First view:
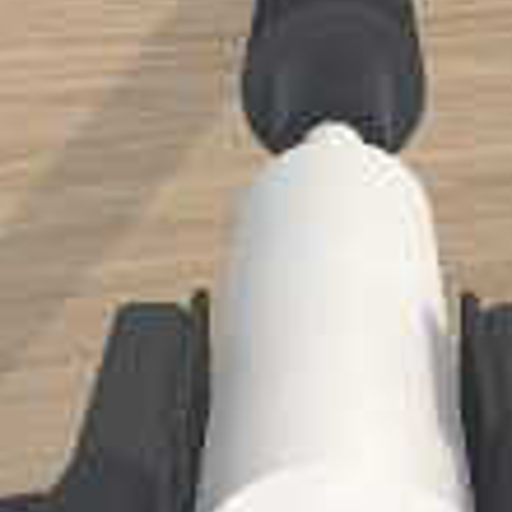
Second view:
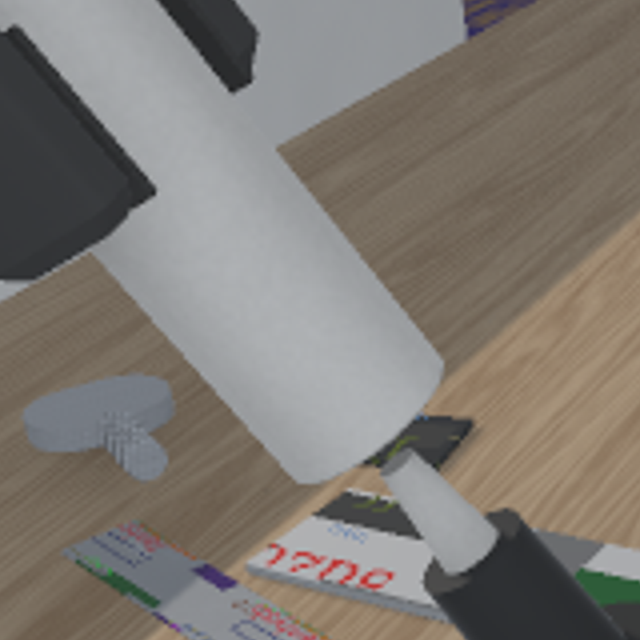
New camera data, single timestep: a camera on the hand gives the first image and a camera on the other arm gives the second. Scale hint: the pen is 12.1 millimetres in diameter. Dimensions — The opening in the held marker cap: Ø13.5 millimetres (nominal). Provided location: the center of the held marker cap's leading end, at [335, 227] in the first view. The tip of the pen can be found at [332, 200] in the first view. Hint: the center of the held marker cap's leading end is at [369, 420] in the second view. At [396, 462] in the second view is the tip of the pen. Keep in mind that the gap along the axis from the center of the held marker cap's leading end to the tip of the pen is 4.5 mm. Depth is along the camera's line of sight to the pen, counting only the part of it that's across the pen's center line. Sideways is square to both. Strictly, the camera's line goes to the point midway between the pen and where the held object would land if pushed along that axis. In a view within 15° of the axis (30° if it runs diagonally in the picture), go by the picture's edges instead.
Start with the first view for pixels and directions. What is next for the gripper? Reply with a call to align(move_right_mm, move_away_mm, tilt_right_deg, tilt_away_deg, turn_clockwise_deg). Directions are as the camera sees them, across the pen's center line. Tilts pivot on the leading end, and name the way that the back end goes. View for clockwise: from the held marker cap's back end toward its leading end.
align(-0.3, -0.5, 0, 0, 0)
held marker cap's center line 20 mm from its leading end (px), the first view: [334, 349]
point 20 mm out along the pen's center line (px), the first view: [331, 312]
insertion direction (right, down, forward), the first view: [0.01, -0.41, 0.91]
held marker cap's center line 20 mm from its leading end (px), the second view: [213, 235]
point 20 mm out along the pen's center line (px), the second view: [245, 283]
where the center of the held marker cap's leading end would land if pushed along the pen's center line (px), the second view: [401, 458]
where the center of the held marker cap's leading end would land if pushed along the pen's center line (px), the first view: [335, 205]
